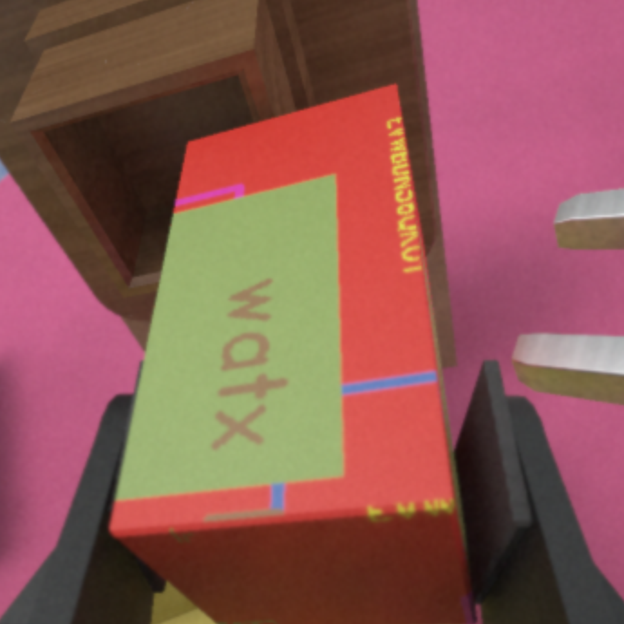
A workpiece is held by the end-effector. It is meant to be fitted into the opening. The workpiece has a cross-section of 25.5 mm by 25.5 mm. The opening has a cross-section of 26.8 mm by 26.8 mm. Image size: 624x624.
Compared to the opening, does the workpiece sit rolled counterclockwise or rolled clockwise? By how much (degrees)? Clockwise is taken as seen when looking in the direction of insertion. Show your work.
Across its tip, its midline runs from [227, 218] to [408, 175]
Matched to the opening, that would run from [226, 217] to [408, 177]
So it's rolled about 1° counterclockwise
Final answer: 1 deg counterclockwise
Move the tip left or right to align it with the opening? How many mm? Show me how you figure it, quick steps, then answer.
Tip at [314, 198], opening at [176, 196]
Gap along the axis ≈ 2.4 mm
Pushed straight in, it lands at [313, 186]
Its miss has a component of 135.8 px right
Scale that way ≈ 7.3 px/mm
Offset = 135.8 / 7.3 = 18.6 mm
Final answer: 18.6 mm left
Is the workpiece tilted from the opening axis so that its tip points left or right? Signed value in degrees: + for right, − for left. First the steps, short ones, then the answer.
Tip at [314, 198]
50 mm back along its center line: [312, 557]
If it were straight, that would be at [321, 556]
The difference has a component of 8.6 px left
At about 11.38 px/mm, that's 8.6 / 11.38 = 0.8 mm
Its tail end leans asin(0.8 / 50) = 1° that way, so its tip points right
Final answer: +1
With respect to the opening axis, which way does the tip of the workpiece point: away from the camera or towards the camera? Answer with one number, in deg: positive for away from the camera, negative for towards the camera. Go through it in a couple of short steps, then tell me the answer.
Tip at [314, 198]
50 mm back along its center line: [312, 557]
If it were straight, that would be at [321, 556]
The difference has a component of 1.5 px away from the camera
At about 4.8 px/mm, that's 1.5 / 4.8 = 0.3 mm
Its tail end leans asin(0.3 / 50) = 0° that way
Final answer: 0
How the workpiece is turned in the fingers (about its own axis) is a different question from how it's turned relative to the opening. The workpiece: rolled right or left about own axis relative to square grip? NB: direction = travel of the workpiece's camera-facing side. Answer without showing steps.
Left
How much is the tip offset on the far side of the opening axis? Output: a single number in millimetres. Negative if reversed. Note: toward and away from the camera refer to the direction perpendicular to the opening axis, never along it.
-3.5
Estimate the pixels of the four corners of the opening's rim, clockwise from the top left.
[41, 136], [237, 79], [294, 247], [131, 282]
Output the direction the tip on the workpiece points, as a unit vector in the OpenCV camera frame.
[0.07, -0.80, 0.60]
